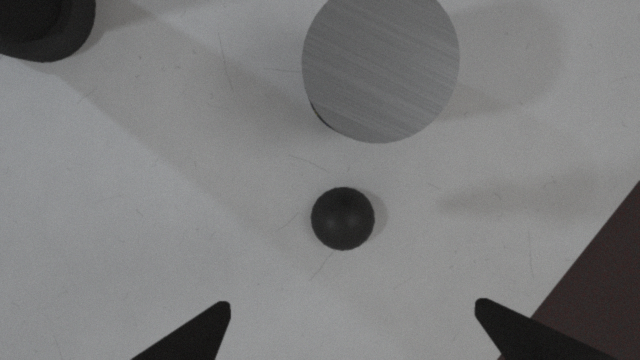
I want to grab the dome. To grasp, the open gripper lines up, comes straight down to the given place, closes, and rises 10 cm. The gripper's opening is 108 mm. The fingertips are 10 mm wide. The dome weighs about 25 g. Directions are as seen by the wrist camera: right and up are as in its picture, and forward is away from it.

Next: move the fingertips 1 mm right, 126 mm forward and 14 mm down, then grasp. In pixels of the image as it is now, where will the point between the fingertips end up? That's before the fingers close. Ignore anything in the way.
(339, 266)

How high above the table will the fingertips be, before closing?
16 mm

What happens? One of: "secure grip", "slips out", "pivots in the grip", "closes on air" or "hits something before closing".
closes on air

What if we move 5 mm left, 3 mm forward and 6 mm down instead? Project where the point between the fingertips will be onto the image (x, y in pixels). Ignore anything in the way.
(342, 320)

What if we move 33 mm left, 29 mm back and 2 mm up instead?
(267, 335)

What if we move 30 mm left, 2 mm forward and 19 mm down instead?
(285, 348)

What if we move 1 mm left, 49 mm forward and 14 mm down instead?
(342, 301)

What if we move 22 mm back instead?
(358, 331)

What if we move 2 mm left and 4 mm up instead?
(347, 300)

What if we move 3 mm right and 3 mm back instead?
(360, 312)
